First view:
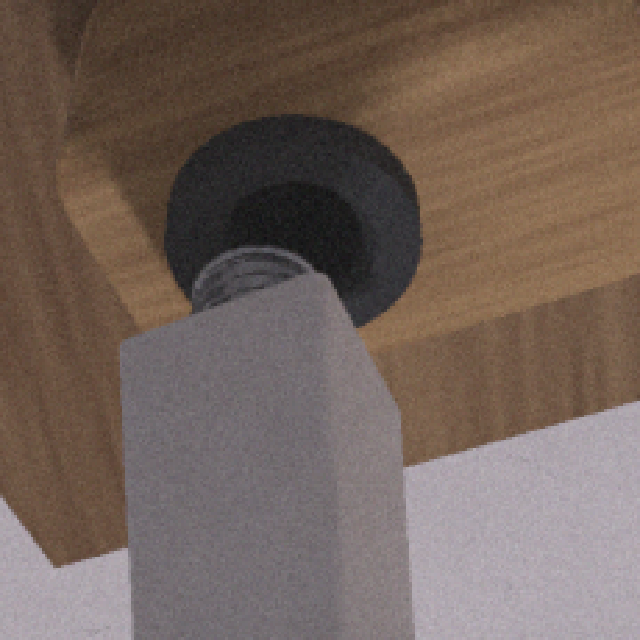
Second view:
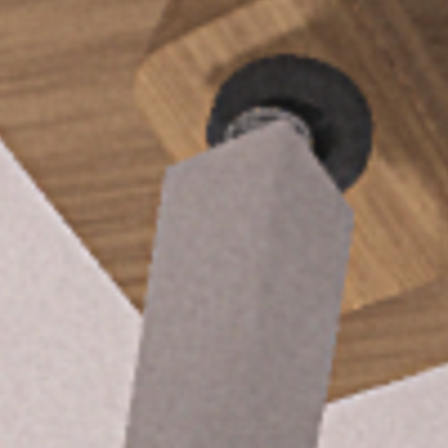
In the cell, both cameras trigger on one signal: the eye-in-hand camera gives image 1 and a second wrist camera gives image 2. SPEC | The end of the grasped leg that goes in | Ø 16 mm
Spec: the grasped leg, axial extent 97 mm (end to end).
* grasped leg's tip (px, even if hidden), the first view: (257, 293)
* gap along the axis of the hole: 5.8 mm
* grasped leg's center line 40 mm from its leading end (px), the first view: (272, 561)
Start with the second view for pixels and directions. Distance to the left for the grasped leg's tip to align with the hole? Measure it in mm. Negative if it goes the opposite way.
-3.6
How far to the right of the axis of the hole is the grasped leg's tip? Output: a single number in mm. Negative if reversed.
-3.6
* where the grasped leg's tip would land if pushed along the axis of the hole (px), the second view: (272, 123)
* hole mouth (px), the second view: (288, 141)
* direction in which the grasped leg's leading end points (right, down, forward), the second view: [0.15, -0.48, 0.87]
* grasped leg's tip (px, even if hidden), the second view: (268, 140)
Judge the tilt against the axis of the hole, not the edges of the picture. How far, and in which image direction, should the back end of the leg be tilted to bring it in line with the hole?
2° to the left
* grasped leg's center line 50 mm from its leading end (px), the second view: (236, 349)
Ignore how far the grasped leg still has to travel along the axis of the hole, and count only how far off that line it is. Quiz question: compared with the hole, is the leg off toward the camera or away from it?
Toward it
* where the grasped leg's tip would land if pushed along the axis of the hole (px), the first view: (258, 261)
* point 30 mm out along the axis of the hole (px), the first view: (291, 429)
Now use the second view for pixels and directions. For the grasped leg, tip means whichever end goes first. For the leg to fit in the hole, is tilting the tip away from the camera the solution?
Yes
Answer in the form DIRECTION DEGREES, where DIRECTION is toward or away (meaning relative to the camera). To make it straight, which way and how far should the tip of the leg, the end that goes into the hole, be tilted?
away 3
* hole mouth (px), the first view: (293, 245)
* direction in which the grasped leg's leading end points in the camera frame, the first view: [-0.06, -0.54, 0.84]
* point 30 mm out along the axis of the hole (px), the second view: (270, 243)
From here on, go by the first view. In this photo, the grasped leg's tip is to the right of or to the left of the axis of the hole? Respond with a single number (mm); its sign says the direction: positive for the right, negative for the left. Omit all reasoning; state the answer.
-4.1
